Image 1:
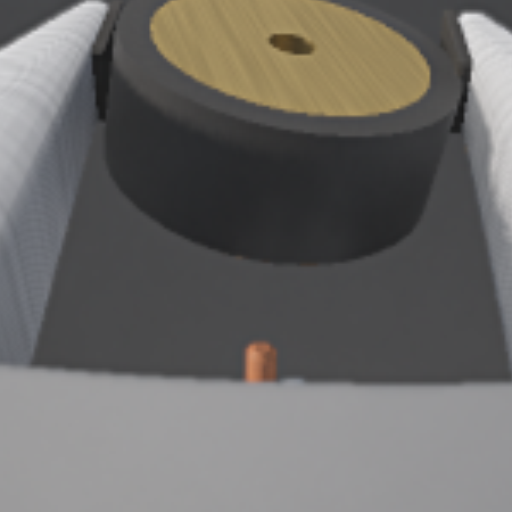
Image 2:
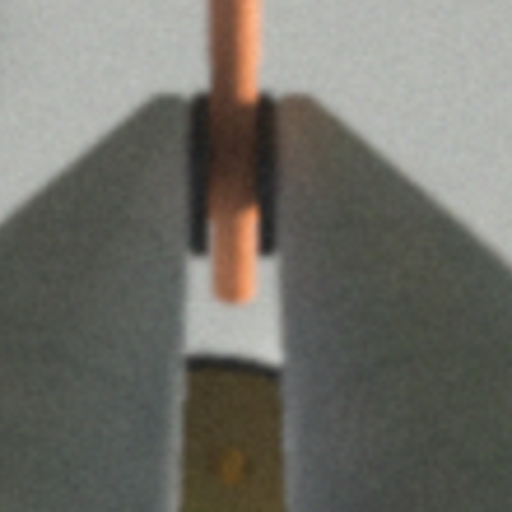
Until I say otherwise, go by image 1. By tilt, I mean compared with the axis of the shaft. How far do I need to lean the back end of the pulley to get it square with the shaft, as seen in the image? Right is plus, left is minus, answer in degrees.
-9°
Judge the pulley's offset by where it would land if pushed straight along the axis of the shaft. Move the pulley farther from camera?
No
